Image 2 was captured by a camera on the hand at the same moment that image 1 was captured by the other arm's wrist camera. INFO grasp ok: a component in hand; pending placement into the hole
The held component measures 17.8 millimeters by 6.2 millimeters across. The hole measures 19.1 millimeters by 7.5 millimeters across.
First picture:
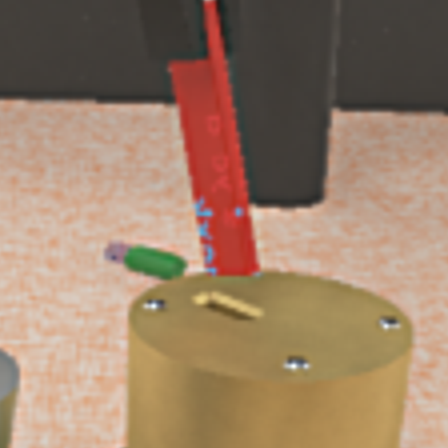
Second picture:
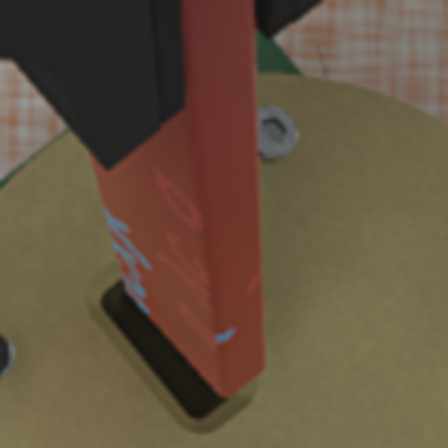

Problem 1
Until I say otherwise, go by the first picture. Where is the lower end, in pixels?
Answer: [233, 273]

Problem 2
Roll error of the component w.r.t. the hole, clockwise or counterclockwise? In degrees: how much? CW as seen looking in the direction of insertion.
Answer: 0°

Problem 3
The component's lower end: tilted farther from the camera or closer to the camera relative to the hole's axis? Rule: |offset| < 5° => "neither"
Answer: Closer

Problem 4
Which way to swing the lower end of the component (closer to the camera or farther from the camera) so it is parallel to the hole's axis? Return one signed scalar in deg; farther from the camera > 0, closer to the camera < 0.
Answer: 9

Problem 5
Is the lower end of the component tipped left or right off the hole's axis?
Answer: Right

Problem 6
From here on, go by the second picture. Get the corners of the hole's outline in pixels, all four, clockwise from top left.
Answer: [95, 296], [145, 257], [248, 384], [198, 424]

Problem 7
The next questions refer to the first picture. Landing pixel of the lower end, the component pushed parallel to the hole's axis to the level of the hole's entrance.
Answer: [231, 306]

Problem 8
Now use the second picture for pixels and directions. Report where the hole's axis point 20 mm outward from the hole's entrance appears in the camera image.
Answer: [197, 308]

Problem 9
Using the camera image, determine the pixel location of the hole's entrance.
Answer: [171, 340]

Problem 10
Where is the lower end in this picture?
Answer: [195, 327]

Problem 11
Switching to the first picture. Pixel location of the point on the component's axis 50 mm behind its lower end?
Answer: [204, 107]

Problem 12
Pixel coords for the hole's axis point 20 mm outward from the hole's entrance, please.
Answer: [231, 243]

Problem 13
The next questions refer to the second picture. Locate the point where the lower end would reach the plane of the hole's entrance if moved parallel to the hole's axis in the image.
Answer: [181, 342]

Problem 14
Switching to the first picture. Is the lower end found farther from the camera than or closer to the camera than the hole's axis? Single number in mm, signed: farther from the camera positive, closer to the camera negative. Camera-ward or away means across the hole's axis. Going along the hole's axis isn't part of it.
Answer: 0

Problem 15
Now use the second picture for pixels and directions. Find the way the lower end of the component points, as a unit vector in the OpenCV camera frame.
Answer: [0.15, 0.27, 0.95]

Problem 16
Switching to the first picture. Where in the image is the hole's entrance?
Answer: [227, 306]

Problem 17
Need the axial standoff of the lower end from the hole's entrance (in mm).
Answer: 10 mm

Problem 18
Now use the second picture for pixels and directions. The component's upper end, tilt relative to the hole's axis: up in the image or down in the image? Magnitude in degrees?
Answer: Up, 11°
